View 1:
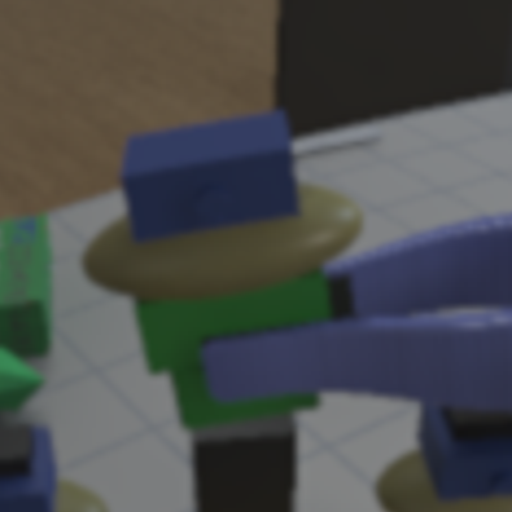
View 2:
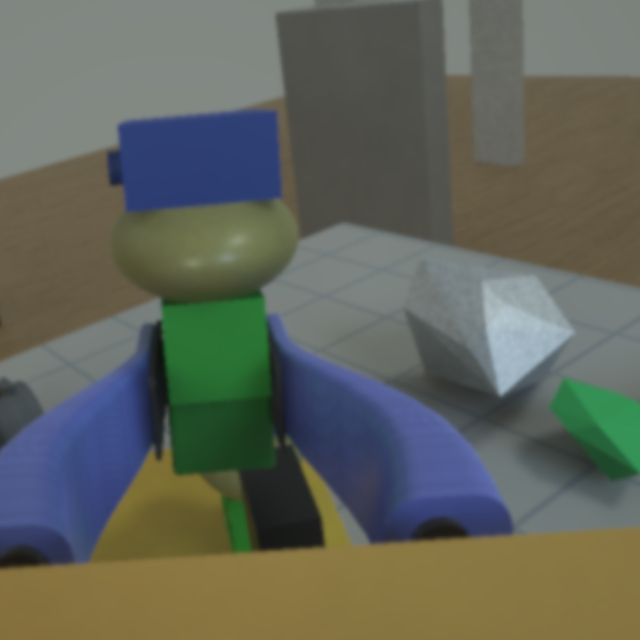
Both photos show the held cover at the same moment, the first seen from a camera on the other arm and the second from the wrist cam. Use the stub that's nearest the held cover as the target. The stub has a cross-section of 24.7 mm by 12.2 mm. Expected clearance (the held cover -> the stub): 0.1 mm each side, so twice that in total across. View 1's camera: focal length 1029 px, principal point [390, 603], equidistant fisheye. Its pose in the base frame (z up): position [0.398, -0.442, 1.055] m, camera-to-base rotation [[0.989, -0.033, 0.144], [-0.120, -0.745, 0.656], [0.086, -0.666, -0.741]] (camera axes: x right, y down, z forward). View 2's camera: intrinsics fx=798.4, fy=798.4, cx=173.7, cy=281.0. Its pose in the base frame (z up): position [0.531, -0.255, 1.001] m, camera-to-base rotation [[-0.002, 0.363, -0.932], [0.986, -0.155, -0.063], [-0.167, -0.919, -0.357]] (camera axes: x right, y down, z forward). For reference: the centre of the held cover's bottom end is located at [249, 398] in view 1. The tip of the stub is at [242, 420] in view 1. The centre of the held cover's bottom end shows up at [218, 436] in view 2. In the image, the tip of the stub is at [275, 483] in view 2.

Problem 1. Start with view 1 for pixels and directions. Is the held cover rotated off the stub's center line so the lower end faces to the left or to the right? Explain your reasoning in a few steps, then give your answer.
Lower end at [249, 398]
50 mm back along its center line: [212, 184]
If it were straight, that would be at [250, 189]
The difference has a component of 38.5 px to the left
At about 5.22 px/mm, that's 38.5 / 5.22 = 7.4 mm
Its top leans asin(7.4 / 50) = 9° that way, so its lower end points to the right
Answer: right

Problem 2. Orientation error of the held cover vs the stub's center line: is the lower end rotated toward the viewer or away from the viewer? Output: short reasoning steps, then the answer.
If it were straight, the held cover would be seen about 53° from end-on
It's seen about 58° from end-on
Its top leans 58 - 53 = 5° away from the viewer, so its lower end points toward the viewer
Answer: toward

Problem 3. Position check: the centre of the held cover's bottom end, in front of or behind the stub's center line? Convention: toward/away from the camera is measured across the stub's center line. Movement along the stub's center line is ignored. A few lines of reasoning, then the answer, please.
View 1: lower end at [249, 398], stub at [242, 420]
View 2: lower end at [218, 436], stub at [275, 483]
Let g be the gap along the axis, d the offset away from view 1's camera, and s the offset to the right in view 1
s ≈ 1.6 mm
In view 1 it looks 4.8 mm out along the axis: 0.79 g + 0.62 d = 4.8
In view 2 it looks -9.3 mm across the axis (right is positive): 1.0 d + 0.02 s = -9.3
Solving: g = 13.4 mm, d = -9.3 mm
Answer: in front

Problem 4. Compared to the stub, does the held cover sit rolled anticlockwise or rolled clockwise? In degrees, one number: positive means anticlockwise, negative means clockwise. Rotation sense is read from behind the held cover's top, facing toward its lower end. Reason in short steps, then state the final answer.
Across its lower end, its midline runs from [181, 410] to [317, 387]
Matched to the stub, that would run from [181, 411] to [317, 385]
So it's rolled about 2° clockwise
Answer: -2
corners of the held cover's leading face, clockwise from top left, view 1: [181, 388], [313, 366], [322, 408], [181, 432]
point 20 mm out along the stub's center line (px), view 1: [241, 349]
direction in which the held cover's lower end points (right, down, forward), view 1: [0.07, 0.71, 0.70]
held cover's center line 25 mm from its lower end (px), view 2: [208, 307]
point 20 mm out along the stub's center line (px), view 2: [262, 394]
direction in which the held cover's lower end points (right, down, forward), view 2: [0.09, 0.97, 0.22]
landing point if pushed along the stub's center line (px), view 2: [228, 494]
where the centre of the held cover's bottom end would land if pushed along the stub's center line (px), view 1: [249, 445]

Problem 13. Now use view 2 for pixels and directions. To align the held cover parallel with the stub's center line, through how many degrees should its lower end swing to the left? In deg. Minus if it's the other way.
-5

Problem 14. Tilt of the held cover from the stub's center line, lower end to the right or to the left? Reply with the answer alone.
left

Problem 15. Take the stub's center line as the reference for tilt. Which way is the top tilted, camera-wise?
Away from the camera.
